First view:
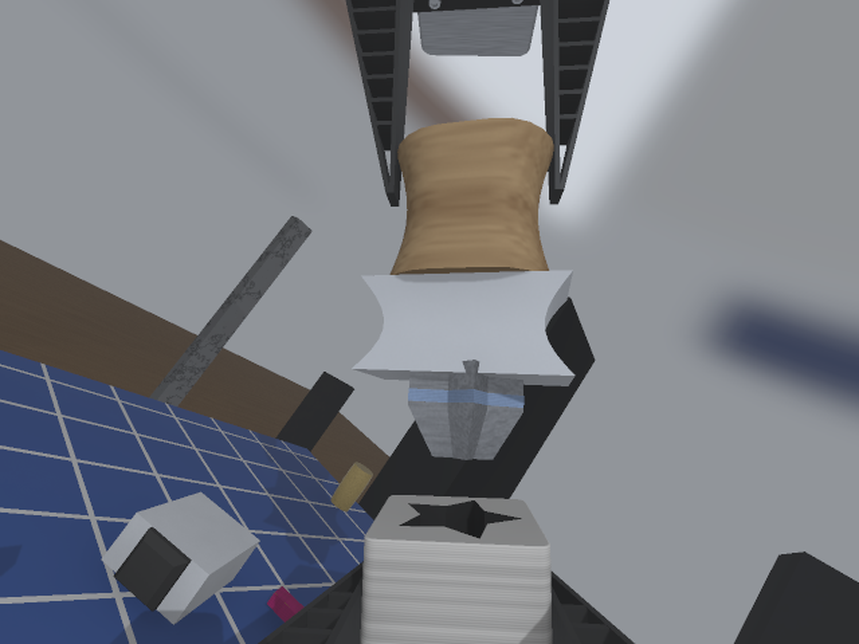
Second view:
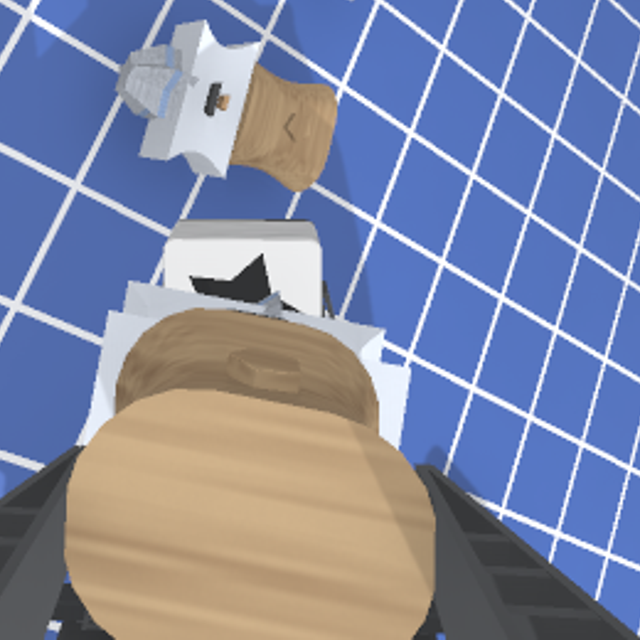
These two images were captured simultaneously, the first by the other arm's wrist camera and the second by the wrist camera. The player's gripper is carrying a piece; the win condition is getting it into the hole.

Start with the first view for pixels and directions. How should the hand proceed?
Tilt the piece's tail end 5° closer to the camera, pivoting on its tip. Twist it 10° counterclockwise, as seen from its tail end. Shift the piece 1 mm left. Then slide it straight in.
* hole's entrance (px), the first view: [456, 515]
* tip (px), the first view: [461, 457]
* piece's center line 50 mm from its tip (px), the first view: [468, 283]
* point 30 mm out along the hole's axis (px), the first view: [457, 402]
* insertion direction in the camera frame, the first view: [-0.02, 0.99, -0.15]
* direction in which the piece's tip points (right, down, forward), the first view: [-0.06, 0.97, -0.23]
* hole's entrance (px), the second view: [242, 315]
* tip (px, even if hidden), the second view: [245, 337]
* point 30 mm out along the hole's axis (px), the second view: [238, 359]
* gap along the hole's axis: 15 mm
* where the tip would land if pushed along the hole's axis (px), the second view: [246, 316]
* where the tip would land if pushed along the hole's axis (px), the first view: [460, 516]

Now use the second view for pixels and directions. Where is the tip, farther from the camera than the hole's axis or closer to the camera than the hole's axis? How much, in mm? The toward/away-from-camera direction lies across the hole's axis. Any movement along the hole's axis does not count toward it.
0 mm

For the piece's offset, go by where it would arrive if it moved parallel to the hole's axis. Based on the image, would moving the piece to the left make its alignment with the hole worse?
No

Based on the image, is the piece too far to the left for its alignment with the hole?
No
